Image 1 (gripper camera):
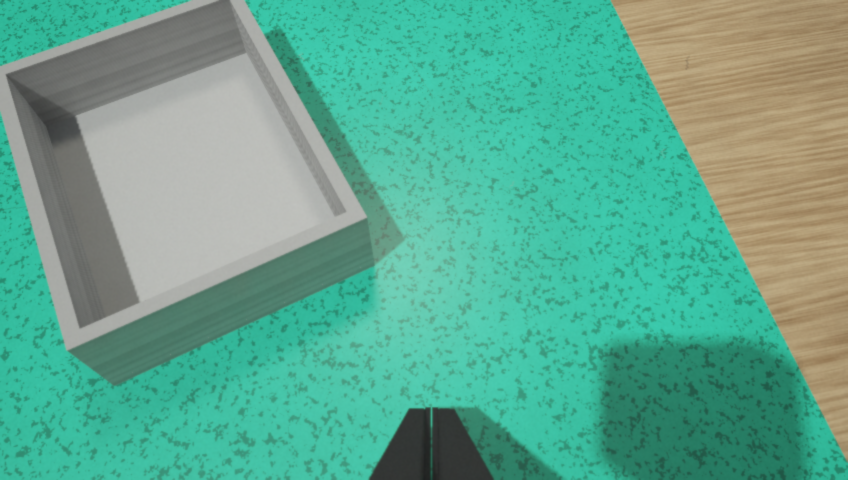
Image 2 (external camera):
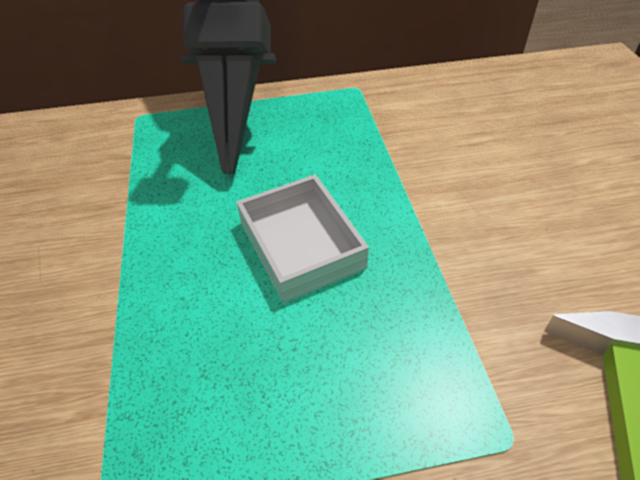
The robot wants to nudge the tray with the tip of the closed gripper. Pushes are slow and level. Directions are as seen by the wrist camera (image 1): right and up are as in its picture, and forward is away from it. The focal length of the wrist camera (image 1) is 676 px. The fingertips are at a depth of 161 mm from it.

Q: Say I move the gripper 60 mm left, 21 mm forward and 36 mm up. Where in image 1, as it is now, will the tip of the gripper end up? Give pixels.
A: (206, 273)

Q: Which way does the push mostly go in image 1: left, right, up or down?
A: left

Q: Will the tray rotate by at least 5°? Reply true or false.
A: true
